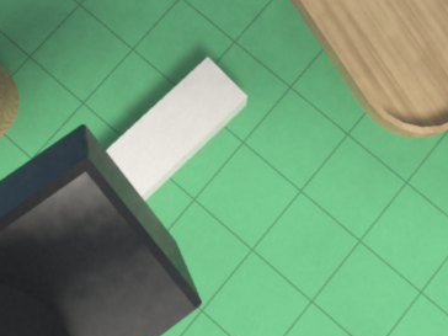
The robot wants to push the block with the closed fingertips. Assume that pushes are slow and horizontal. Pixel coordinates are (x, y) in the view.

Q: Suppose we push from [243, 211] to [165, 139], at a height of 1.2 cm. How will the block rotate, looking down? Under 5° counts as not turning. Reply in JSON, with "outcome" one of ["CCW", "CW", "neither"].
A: {"outcome": "CW"}
